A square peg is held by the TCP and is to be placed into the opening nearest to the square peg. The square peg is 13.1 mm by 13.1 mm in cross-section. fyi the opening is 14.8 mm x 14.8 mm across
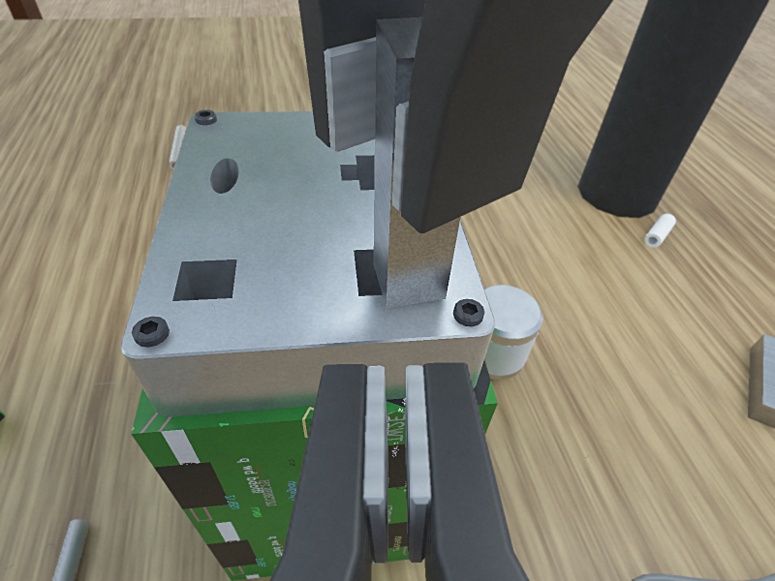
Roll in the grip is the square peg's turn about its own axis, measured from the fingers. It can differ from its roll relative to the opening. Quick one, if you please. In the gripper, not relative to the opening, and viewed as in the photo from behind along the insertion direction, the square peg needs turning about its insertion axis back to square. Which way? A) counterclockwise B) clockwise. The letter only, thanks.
A

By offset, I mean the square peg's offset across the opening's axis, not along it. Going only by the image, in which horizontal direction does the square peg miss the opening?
Rightward

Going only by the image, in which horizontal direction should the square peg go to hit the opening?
Leftward

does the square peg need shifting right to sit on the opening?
no

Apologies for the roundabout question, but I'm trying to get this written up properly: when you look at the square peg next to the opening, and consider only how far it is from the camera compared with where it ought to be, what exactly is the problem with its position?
It's too close to the camera

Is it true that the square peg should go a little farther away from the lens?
Yes

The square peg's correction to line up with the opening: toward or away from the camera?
Away

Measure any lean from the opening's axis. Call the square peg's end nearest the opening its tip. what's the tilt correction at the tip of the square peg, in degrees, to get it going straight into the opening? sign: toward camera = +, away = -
+2°

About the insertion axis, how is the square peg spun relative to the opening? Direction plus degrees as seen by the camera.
CCW 6°

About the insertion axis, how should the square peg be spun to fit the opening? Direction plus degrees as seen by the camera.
CW 6°

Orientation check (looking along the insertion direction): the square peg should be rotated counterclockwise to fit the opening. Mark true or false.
False
